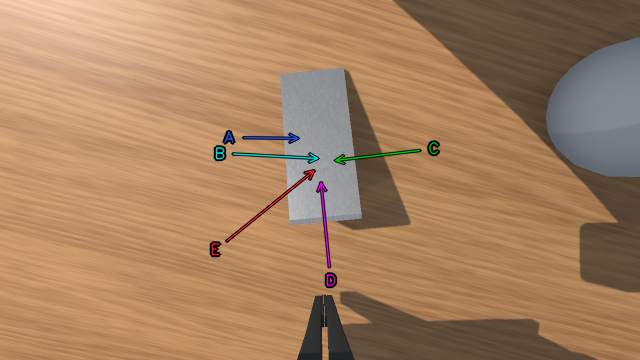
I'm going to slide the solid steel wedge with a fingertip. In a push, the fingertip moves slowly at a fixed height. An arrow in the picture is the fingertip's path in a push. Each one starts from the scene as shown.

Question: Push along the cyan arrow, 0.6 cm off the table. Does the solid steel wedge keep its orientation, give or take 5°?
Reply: Yes.

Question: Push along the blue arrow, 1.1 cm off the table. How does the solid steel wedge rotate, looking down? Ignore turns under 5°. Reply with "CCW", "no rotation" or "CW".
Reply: CW
